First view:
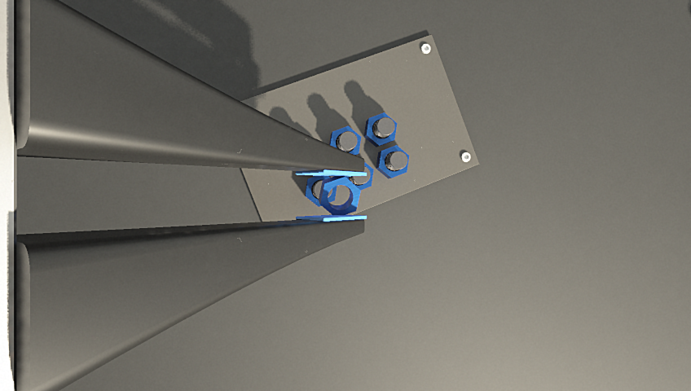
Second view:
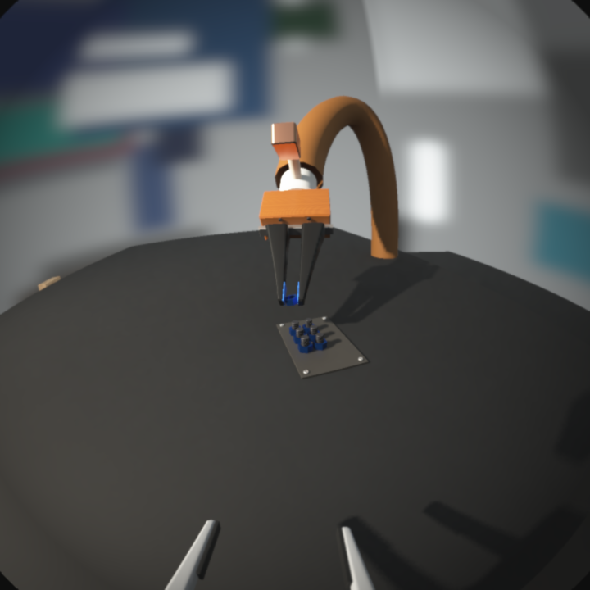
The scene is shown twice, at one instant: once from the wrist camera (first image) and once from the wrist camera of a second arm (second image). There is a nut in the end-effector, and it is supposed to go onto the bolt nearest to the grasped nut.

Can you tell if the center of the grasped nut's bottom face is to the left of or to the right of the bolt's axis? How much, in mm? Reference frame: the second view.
left, 2 mm
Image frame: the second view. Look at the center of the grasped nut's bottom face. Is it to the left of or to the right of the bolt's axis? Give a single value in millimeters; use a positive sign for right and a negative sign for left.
-2
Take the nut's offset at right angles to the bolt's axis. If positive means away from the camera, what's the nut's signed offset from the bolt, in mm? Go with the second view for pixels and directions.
-3 mm
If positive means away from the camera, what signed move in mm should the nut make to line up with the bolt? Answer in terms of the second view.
+3 mm
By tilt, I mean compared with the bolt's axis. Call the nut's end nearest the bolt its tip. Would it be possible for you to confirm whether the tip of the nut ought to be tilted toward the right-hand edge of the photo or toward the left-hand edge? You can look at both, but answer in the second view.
It ought to be tilted toward the left-hand edge.
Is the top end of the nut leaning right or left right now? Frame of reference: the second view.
Left
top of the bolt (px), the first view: (323, 189)
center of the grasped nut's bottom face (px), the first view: (337, 193)
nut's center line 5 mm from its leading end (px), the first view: (339, 196)
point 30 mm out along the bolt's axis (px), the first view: (331, 188)
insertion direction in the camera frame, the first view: [-0.14, 0.00, 0.99]
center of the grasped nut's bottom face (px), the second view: (292, 303)
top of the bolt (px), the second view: (295, 321)
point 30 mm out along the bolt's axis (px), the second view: (294, 295)
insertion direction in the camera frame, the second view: [0.04, 0.93, 0.36]
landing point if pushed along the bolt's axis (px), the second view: (293, 323)
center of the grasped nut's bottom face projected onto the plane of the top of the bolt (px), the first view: (330, 193)
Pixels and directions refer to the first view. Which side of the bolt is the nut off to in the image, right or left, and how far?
Right, 3 mm
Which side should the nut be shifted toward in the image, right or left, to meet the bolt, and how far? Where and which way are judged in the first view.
Left, 3 mm
